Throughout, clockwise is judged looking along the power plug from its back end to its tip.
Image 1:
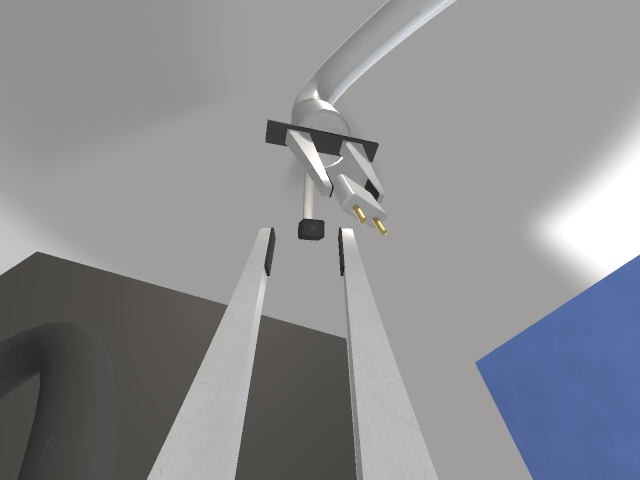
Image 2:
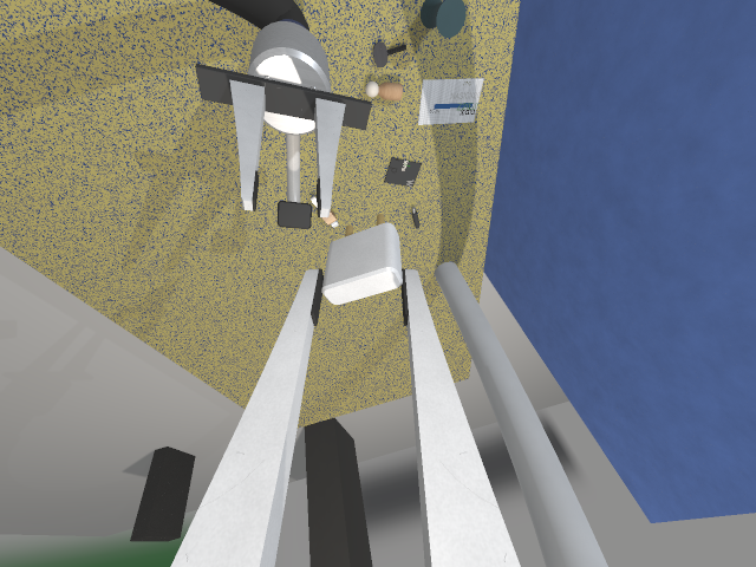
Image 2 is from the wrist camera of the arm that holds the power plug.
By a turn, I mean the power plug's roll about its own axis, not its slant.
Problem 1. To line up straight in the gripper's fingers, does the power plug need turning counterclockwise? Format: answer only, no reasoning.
no
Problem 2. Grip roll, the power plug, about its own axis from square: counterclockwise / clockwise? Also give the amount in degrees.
counterclockwise, 23.1°
